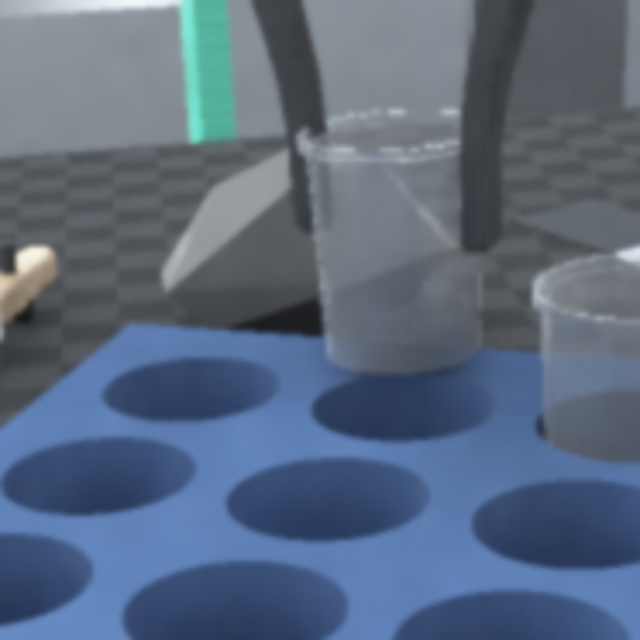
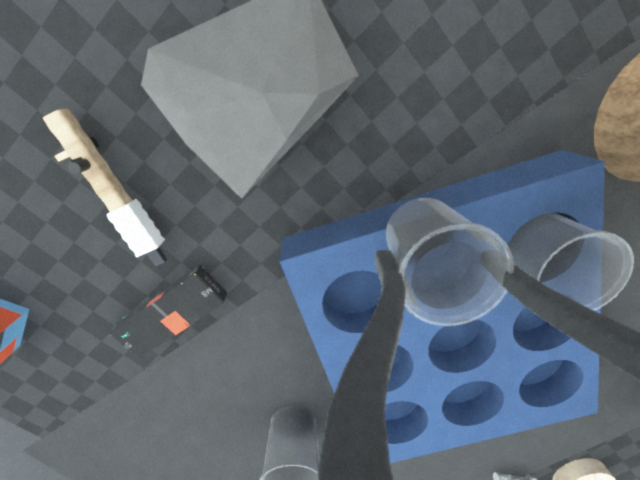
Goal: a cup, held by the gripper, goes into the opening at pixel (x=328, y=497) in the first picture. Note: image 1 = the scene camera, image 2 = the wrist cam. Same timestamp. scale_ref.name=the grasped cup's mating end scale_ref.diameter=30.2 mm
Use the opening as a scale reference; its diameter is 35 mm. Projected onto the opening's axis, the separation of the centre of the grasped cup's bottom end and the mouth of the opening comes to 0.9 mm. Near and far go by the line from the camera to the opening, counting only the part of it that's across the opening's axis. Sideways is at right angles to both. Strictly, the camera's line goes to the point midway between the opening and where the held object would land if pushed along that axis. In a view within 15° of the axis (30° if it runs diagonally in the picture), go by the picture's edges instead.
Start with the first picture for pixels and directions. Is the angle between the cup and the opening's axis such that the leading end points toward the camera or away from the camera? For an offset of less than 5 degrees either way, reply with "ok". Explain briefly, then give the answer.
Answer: If it were straight, the cup would be seen about 70° from end-on
It's seen about 73° from end-on
Its rear end leans 73 - 70 = 3° away from the camera, so its leading end points toward the camera
Answer: ok

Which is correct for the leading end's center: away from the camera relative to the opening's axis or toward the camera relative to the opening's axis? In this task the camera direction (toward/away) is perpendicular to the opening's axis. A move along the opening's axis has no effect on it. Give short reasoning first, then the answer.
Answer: The first picture: leading end at (403,349), opening at (328,497)
The second picture: leading end at (421,231), opening at (462,346)
Let g be the gap along the axis, d the offset away from the first picture's camera, and s the offset to the right in the first picture
s ≈ 14.6 mm
In the first picture it looks 28.3 mm out along the axis: 0.92 g + 0.4 d - 0.01 s = 28.3
In the second picture it looks -48.2 mm out along the axis: 0.72 g - 0.7 d - 0.04 s = -48.2
Solving: g = 0.9 mm, d = 69.0 mm
Answer: Away
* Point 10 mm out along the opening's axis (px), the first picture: (325,442)
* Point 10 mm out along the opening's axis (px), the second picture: (470,360)
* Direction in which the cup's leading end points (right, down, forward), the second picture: [0.00, -0.41, 0.91]
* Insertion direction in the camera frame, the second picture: [-0.04, -0.43, 0.90]
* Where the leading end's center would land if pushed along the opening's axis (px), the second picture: (420,231)
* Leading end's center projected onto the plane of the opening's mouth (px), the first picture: (403,354)
